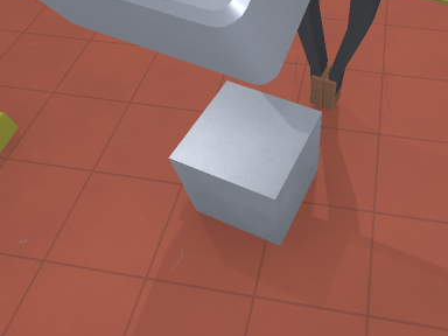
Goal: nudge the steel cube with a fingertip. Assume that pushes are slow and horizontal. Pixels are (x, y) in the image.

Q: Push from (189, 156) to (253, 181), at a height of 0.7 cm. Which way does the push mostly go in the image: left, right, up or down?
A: right

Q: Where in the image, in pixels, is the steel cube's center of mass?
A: (254, 165)

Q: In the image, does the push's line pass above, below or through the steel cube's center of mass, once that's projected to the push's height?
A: Through it

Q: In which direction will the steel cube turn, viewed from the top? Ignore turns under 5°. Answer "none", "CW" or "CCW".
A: none
